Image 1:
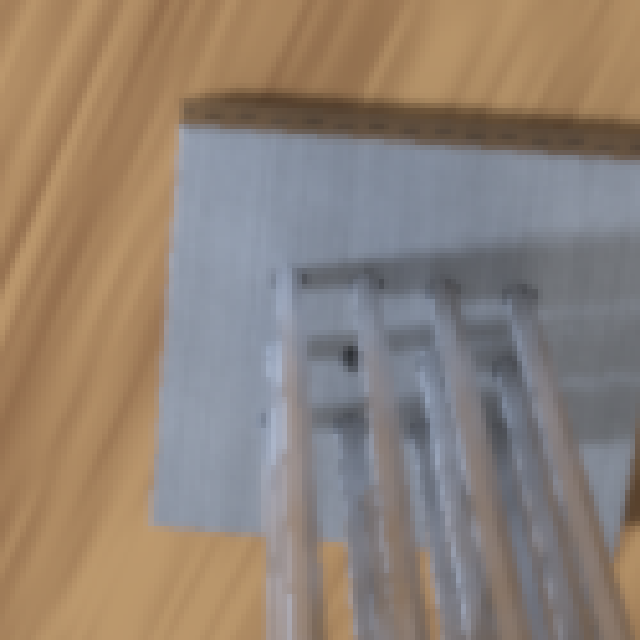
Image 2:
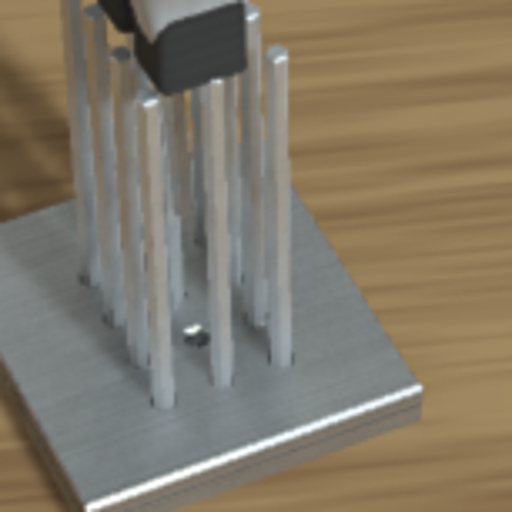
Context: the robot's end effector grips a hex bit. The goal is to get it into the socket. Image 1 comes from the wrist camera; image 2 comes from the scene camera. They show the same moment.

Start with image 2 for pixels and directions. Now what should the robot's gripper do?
Move the hex bit 1.1 mm right. Then guide it straight in.
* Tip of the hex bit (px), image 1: [375, 496]
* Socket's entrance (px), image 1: [357, 358]
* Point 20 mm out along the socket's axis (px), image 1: [370, 468]
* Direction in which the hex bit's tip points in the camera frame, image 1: [0.04, -0.30, 0.95]
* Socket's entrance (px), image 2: [197, 337]
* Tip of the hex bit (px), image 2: [184, 210]
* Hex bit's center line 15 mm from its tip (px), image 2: [176, 132]
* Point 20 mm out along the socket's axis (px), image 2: [193, 239]
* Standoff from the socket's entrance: 26.1 mm
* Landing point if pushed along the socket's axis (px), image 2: [190, 340]
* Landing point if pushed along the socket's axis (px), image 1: [359, 349]
